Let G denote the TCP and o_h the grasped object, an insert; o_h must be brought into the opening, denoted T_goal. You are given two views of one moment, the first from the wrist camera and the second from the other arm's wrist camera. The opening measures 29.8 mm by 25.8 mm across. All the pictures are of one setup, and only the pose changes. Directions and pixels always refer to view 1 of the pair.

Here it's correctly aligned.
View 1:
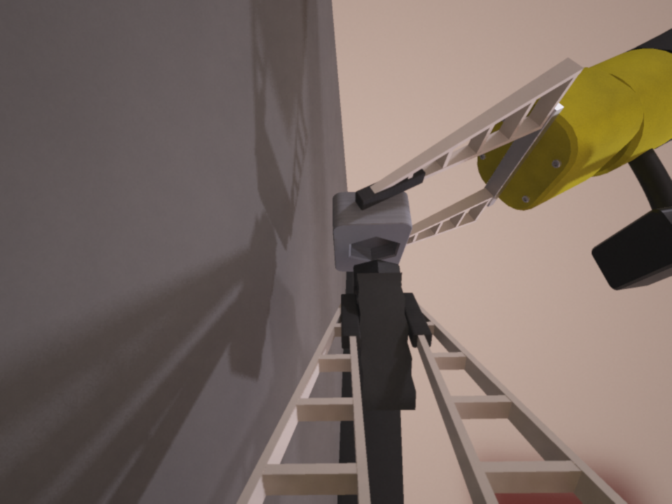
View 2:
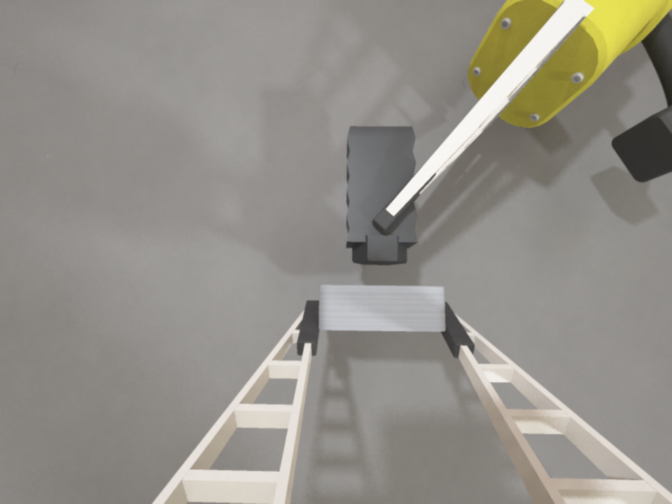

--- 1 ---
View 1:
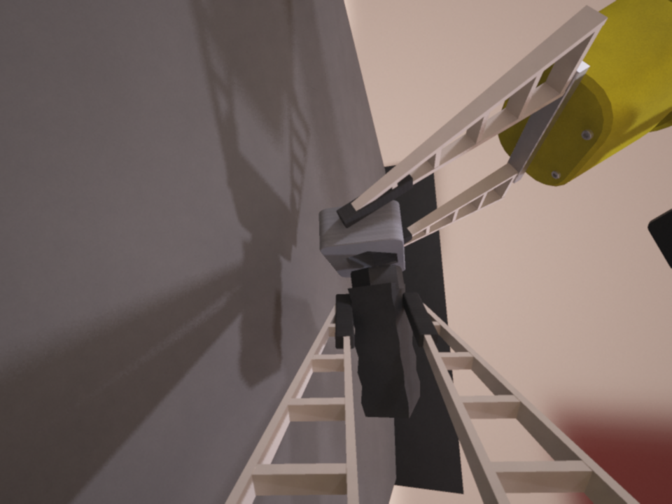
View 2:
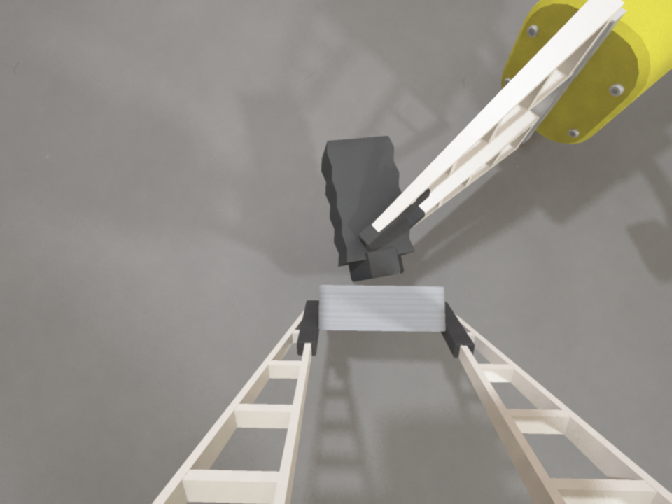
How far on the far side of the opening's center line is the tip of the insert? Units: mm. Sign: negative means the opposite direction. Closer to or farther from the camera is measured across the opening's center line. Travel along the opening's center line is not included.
1

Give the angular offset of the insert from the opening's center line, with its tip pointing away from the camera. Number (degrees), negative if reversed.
-11

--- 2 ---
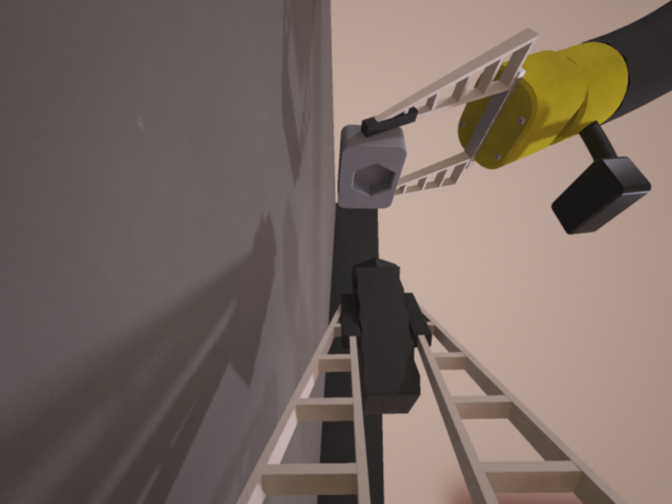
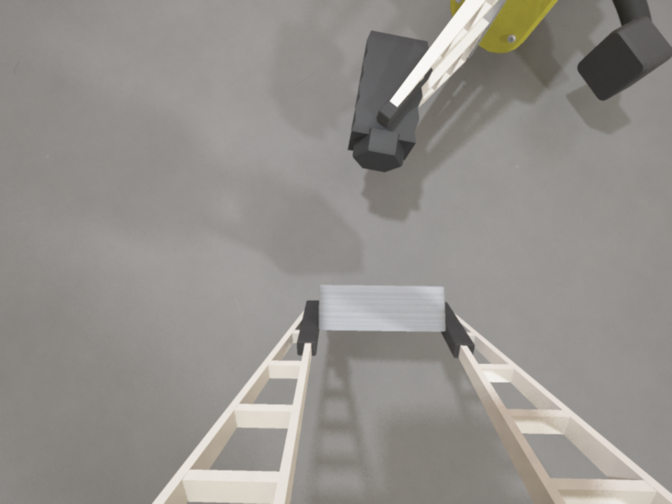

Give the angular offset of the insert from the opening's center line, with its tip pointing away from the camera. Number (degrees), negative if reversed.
9

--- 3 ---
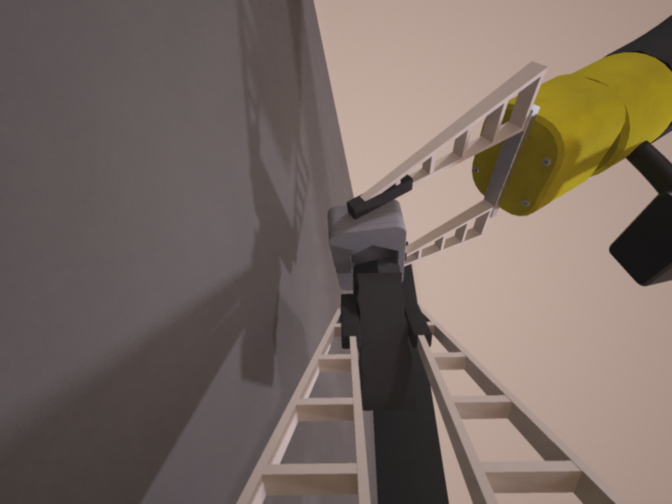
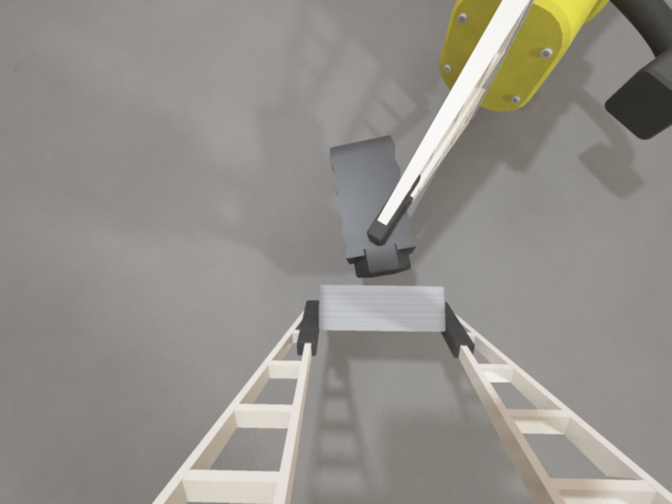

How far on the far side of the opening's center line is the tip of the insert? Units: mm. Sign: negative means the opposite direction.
-2

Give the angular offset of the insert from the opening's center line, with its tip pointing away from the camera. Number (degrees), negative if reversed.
-9

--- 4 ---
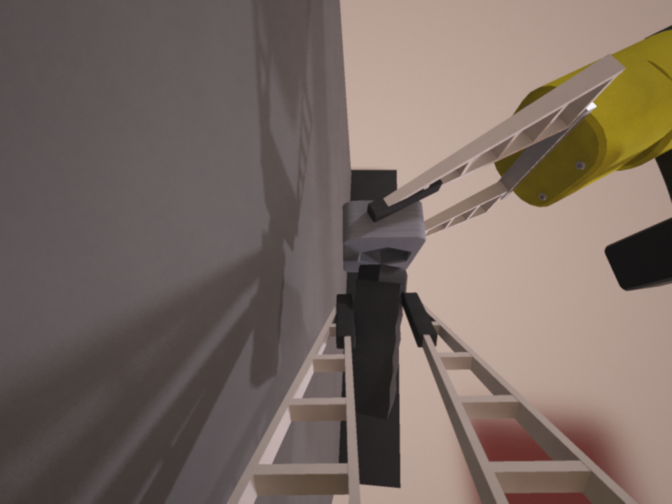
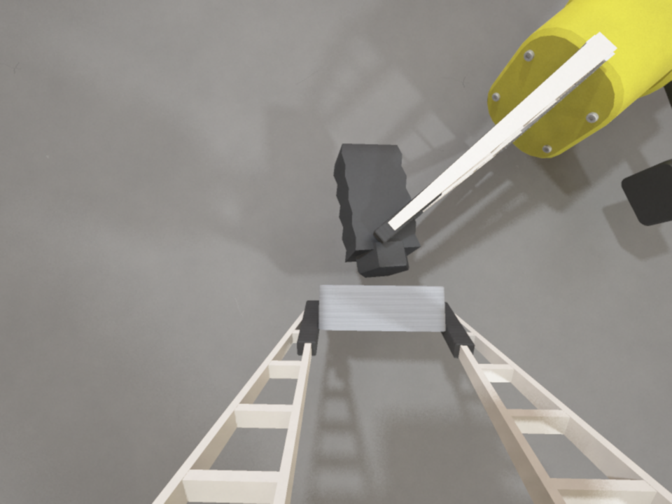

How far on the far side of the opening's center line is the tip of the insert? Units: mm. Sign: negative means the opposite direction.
-3

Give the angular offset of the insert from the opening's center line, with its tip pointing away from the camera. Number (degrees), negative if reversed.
-7

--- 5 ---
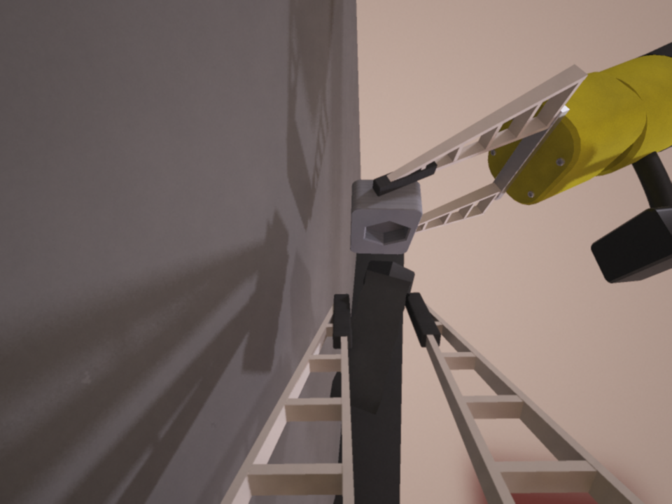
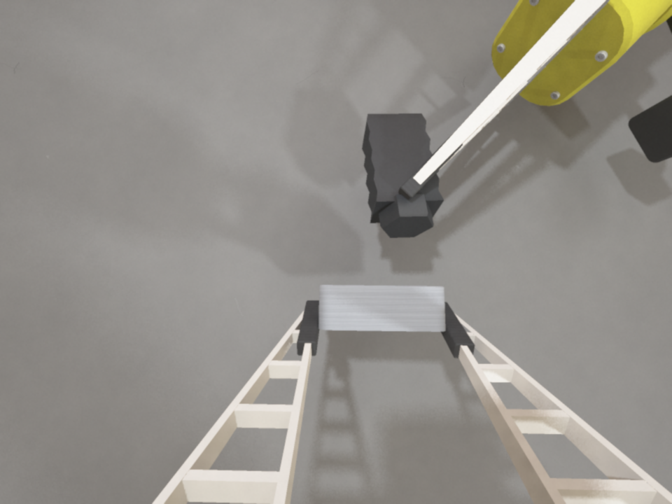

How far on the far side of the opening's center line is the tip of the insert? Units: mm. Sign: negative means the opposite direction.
-14

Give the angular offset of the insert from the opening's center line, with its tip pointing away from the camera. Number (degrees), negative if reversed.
-2
